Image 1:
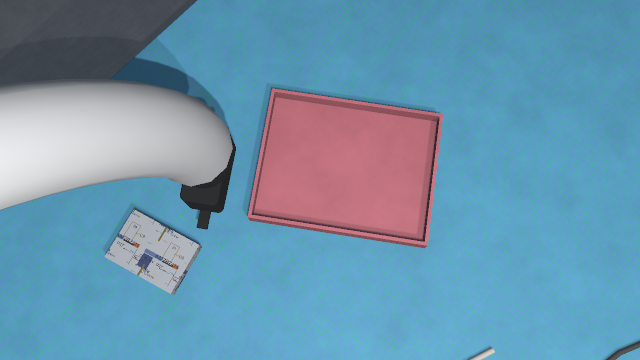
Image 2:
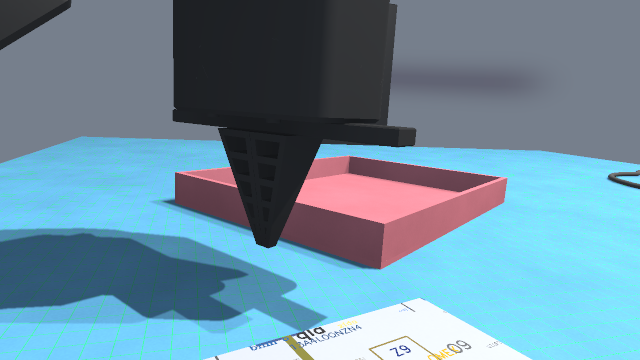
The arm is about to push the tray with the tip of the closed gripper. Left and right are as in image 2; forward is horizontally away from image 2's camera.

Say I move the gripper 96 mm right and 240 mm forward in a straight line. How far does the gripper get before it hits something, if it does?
About 40 mm
